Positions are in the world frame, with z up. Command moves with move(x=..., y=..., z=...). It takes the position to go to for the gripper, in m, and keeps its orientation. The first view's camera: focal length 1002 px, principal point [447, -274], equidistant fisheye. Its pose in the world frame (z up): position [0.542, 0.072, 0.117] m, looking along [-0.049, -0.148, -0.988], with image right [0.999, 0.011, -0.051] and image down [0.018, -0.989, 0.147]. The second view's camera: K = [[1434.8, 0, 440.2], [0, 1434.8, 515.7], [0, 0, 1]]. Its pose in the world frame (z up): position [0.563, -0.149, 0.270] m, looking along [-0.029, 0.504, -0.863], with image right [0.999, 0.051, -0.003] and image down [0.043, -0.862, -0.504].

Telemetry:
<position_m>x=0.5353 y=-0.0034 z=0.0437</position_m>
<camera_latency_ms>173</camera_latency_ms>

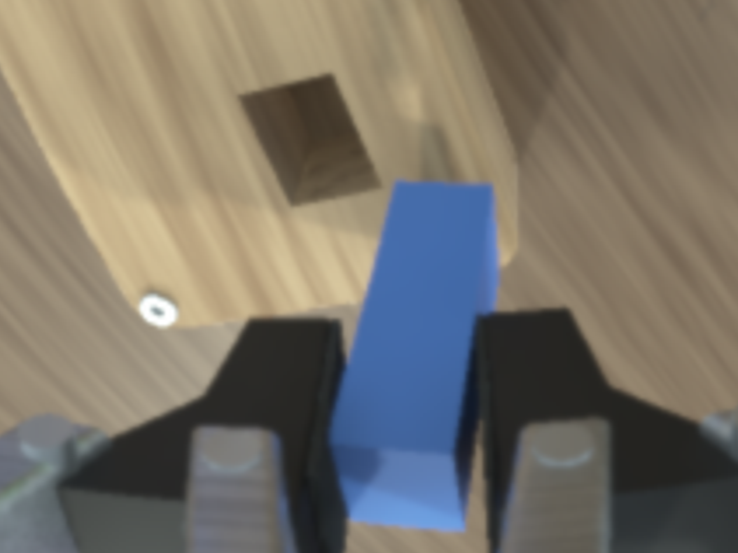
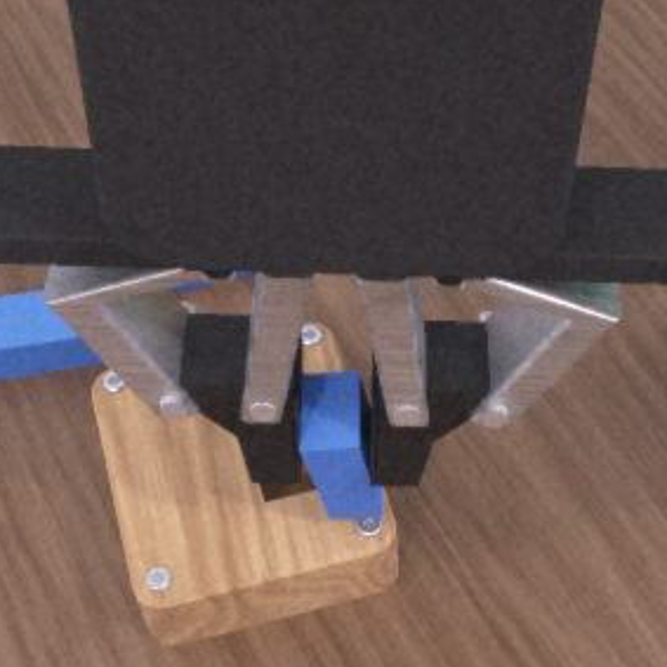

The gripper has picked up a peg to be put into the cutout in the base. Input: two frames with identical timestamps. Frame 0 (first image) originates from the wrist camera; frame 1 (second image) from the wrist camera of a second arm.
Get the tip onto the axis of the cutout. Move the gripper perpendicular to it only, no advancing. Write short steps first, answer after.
Now at x=0.5353 y=-0.0034 z=0.0437
Move by x=-0.0162 y=0.0074 z=0.0000
x: 0.5353 - 0.0162 = 0.5191
y: -0.0034 + 0.0074 = 0.0040
z: 0.0437 + 0.0000 = 0.0437
Answer: move(x=0.5191, y=0.0040, z=0.0437)
